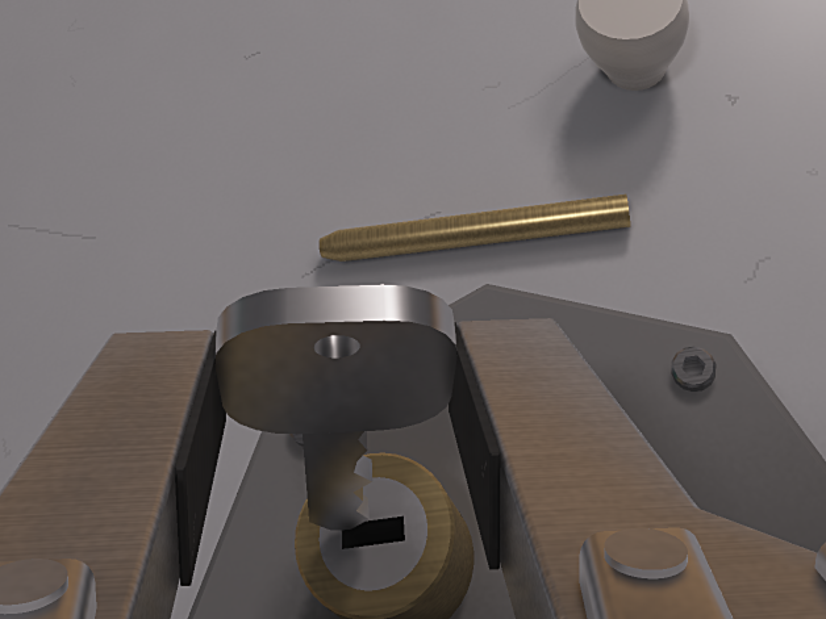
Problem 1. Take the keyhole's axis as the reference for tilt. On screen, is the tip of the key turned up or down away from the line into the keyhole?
down

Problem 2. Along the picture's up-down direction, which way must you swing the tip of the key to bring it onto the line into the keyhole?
Upward

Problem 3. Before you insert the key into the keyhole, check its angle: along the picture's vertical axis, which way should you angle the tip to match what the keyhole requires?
Up

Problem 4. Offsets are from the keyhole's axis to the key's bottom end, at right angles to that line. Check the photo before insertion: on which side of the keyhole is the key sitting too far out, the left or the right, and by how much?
The left, 4 mm

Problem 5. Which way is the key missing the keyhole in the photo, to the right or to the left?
It's missing it to the left.

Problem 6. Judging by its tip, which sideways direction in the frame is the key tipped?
Left

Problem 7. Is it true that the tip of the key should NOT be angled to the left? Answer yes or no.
yes

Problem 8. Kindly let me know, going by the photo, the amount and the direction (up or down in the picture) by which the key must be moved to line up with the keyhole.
Down, 1 mm
